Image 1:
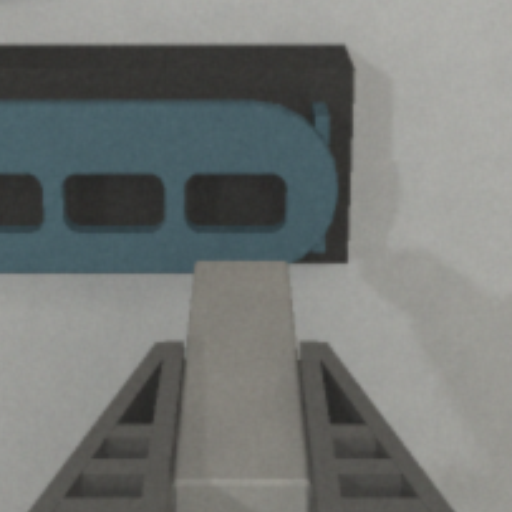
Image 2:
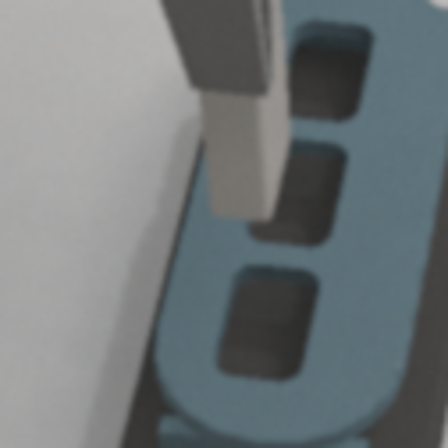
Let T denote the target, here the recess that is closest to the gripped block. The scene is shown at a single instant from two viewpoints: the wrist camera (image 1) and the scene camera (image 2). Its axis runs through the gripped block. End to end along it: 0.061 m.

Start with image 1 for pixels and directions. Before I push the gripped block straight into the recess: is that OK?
Yes. It's lined up and straight, so push it straight in.
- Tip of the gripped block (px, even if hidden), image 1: [241, 282]
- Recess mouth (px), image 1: [235, 203]
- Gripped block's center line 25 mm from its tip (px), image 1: [241, 354]
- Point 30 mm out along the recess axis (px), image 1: [234, 265]
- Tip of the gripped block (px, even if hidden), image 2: [251, 175]
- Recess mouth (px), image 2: [267, 321]
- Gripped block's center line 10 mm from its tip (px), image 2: [247, 130]
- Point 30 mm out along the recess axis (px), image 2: [255, 198]
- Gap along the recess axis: 36.8 mm
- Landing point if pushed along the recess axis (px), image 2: [265, 328]
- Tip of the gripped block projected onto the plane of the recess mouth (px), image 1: [241, 203]
